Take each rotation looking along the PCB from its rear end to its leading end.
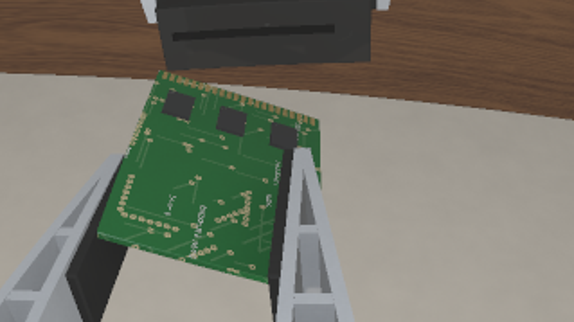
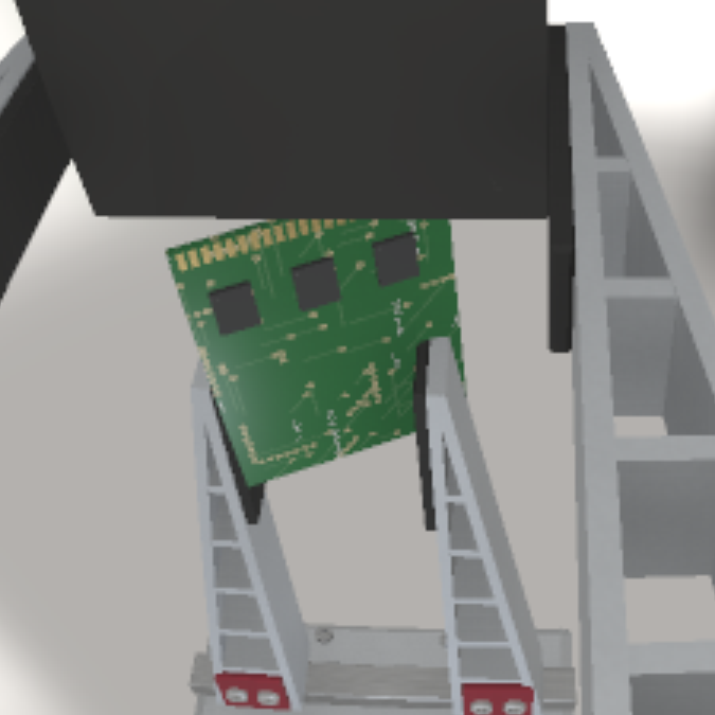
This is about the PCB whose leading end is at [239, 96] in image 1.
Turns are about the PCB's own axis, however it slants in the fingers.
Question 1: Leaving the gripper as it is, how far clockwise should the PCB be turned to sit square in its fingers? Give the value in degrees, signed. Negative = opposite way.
-24
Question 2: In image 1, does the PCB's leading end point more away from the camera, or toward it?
Away
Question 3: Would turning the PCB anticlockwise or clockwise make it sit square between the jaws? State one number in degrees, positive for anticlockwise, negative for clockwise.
24
